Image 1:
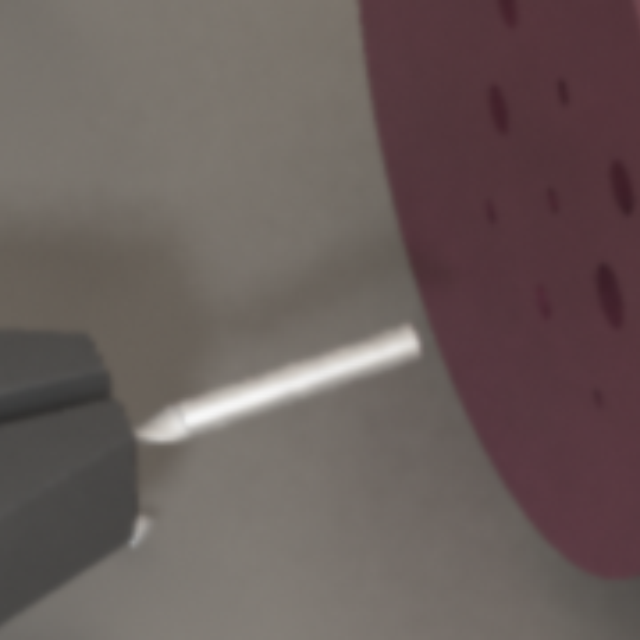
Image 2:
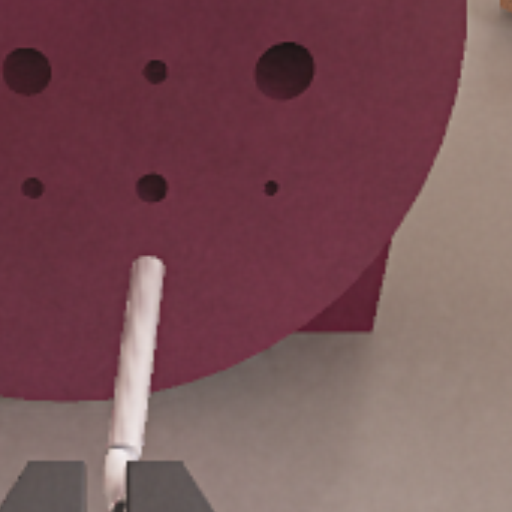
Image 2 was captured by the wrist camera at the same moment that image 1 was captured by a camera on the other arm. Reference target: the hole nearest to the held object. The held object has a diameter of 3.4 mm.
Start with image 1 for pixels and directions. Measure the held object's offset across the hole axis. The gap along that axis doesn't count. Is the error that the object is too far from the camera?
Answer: Yes

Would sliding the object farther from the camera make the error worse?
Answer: Yes

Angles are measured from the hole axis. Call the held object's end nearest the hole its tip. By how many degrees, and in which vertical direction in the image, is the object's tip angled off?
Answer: 5° up

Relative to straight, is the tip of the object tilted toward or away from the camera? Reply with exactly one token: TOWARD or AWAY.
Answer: TOWARD

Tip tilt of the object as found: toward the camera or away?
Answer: As found, the tip is tilted 16° toward the camera.

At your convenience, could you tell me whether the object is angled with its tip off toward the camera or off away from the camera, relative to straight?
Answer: Toward
